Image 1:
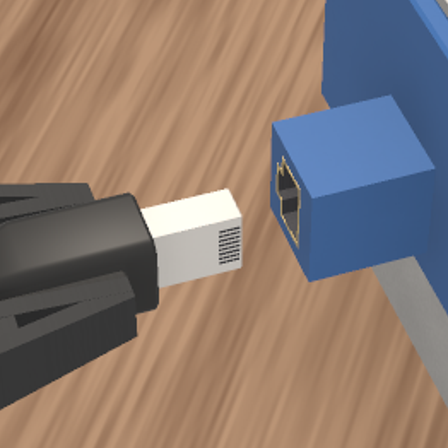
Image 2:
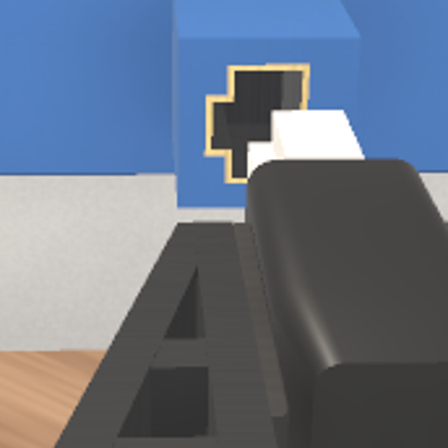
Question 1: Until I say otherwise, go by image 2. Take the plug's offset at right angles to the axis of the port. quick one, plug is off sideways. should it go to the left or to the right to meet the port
to the left
